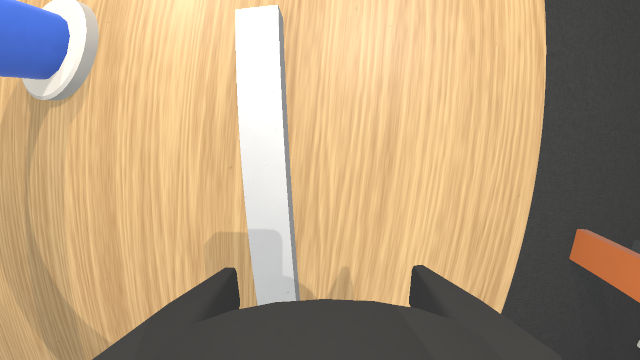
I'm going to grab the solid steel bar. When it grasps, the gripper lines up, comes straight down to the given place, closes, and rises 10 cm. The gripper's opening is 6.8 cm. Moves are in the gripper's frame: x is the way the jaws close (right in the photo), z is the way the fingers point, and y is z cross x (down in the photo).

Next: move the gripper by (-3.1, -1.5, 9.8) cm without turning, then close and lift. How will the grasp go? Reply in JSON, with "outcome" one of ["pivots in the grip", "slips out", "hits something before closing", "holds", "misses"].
{"outcome": "holds"}
